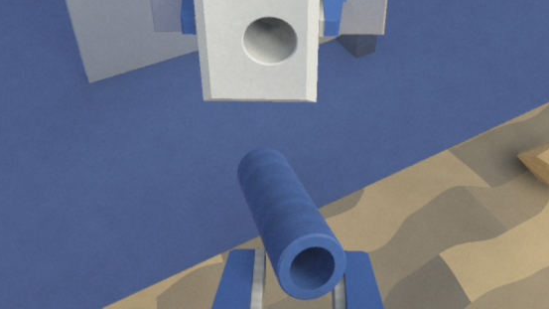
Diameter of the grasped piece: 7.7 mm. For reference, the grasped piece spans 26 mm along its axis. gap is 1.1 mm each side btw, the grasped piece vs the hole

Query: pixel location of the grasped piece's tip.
(262, 171)
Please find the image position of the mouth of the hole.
(269, 41)
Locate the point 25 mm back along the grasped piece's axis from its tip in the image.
(310, 263)
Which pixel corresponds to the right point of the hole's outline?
(296, 44)
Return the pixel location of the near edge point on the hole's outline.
(272, 18)
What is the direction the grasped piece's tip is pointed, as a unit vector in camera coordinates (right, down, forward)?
[-0.26, -0.20, 0.94]
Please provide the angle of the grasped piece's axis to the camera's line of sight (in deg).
26°
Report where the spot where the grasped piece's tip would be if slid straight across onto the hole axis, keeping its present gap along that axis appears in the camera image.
(259, 139)
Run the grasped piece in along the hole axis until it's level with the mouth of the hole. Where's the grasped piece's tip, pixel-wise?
(272, 69)
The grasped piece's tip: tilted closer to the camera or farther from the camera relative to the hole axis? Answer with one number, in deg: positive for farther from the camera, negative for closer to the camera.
+21
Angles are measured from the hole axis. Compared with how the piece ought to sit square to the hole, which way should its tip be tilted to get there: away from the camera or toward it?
Toward it
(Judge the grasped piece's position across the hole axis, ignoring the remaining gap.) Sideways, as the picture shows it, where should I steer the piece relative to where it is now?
Further left
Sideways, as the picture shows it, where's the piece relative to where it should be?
Too far right
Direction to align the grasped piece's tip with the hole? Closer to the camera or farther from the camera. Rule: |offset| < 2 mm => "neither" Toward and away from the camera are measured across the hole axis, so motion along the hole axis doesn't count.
Closer
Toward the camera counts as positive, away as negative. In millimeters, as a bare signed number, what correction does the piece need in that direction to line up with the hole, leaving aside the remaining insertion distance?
6
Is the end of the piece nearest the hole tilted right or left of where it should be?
left
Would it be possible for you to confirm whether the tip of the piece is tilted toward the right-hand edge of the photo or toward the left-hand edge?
It is tilted toward the left-hand edge.
